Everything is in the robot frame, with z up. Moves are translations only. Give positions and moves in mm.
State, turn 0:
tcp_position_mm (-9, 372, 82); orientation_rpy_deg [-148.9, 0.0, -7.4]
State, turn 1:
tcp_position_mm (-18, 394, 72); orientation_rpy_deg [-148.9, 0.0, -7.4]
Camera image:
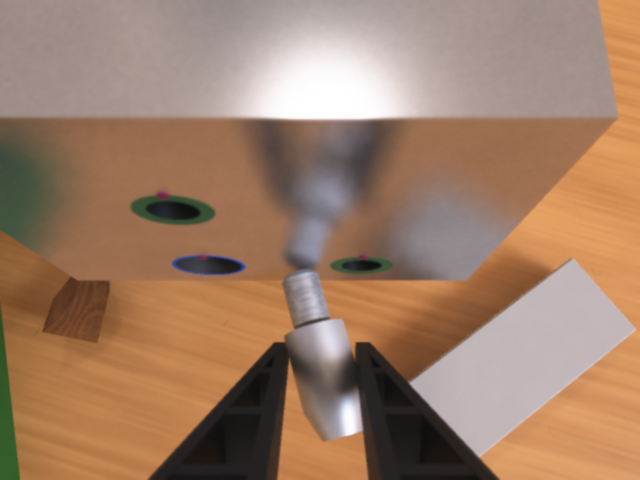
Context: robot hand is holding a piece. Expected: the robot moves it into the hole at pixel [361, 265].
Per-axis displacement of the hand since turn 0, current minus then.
(-9, 22, -10)
